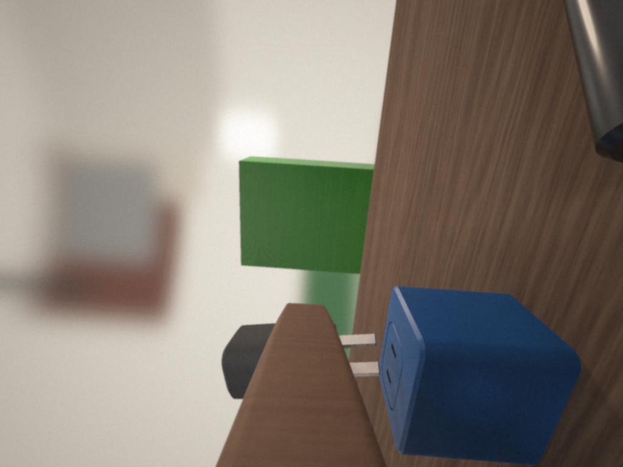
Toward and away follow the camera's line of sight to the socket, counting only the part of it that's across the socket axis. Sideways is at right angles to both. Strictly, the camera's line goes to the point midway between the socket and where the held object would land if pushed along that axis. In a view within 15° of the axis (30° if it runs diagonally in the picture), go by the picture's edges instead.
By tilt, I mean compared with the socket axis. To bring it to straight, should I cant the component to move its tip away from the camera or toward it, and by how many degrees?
Tip away from the camera, 13°
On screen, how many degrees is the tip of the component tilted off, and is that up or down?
6°, up
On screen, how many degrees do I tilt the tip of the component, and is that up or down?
6°, down
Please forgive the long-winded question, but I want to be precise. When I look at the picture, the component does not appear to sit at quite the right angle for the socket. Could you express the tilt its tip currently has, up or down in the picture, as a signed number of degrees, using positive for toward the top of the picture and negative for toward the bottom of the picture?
+6°
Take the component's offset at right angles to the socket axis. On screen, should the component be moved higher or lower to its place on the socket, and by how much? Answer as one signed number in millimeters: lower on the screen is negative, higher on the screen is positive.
-3.1 mm
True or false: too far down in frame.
False
